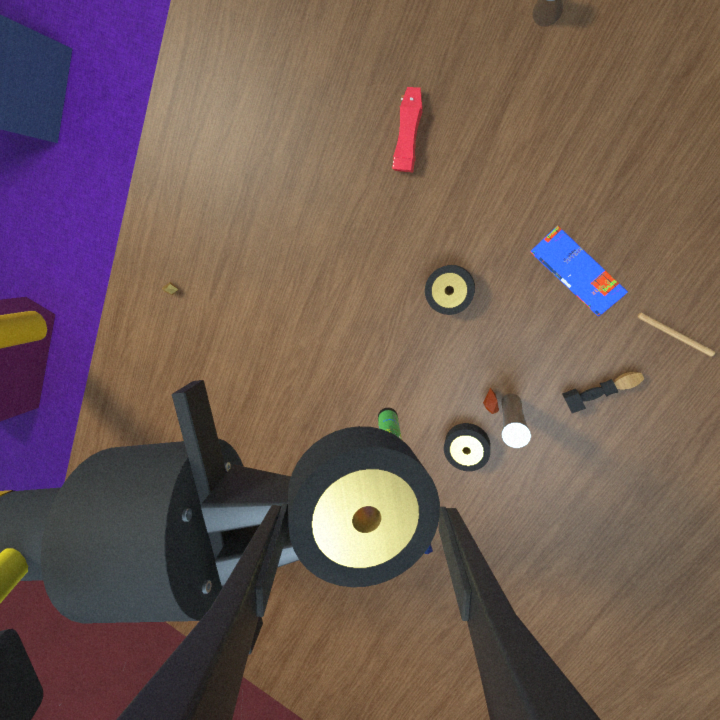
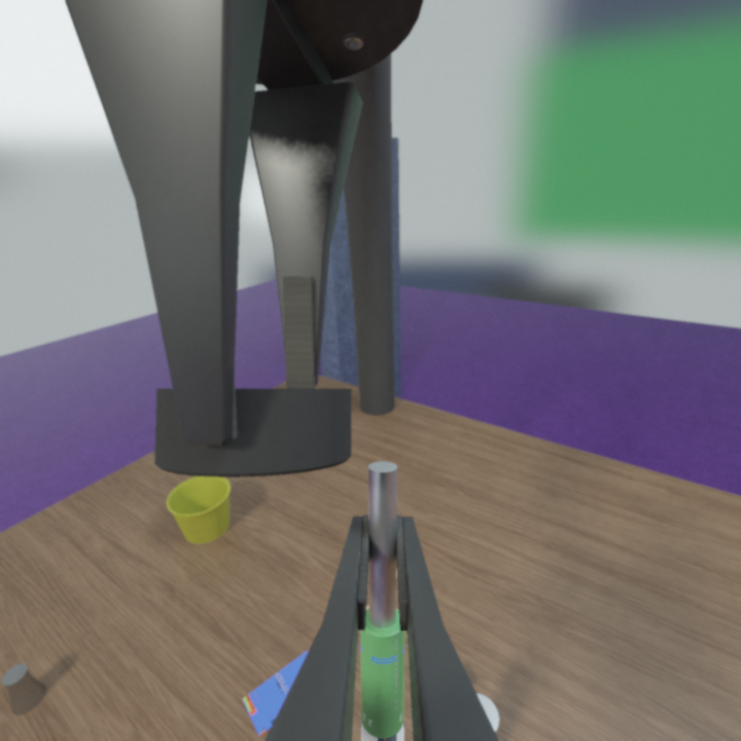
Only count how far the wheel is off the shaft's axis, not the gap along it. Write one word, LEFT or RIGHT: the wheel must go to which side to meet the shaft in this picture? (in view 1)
RIGHT
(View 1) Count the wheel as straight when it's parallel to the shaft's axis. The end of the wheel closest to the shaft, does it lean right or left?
It leans left.
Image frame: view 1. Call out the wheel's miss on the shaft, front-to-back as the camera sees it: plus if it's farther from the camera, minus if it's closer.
-29.3 mm
